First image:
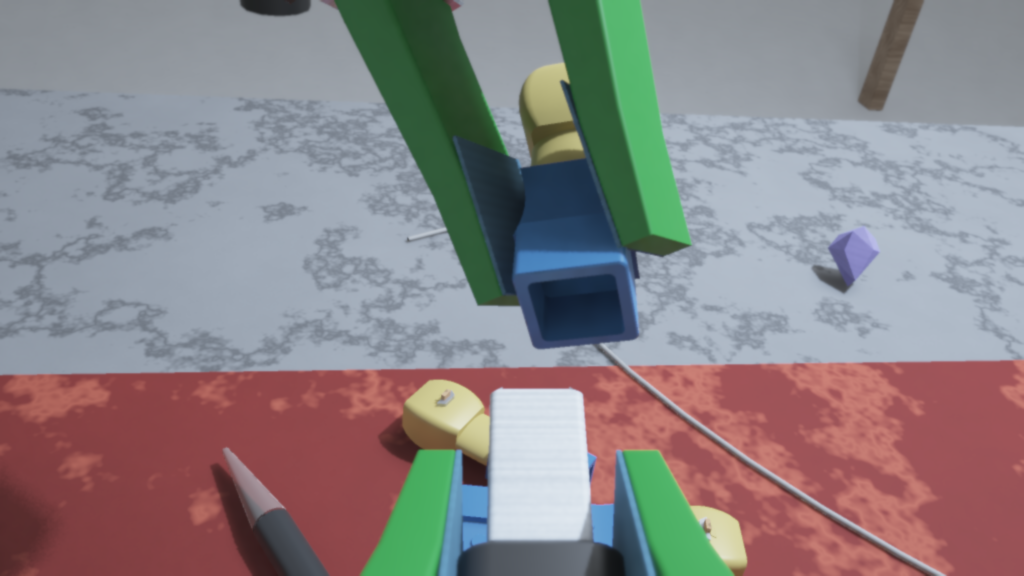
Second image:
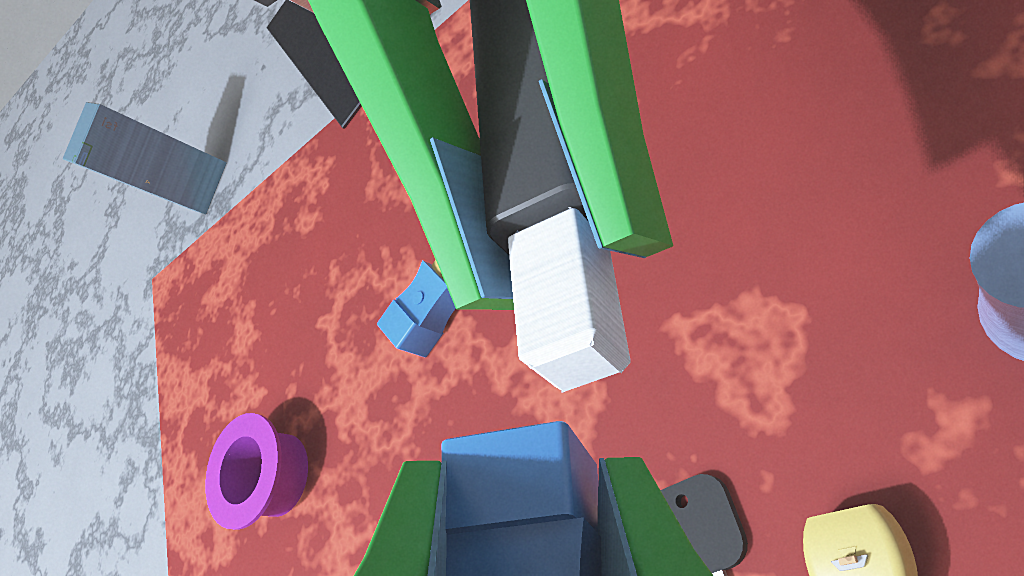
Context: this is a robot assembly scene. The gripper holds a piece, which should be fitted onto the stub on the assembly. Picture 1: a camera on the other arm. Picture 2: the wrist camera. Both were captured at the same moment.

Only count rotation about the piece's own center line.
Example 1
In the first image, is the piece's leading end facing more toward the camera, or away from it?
Toward
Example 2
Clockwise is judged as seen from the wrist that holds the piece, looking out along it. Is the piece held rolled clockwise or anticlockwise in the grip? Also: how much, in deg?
20 degrees anticlockwise
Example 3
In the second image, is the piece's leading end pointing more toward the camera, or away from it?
Away
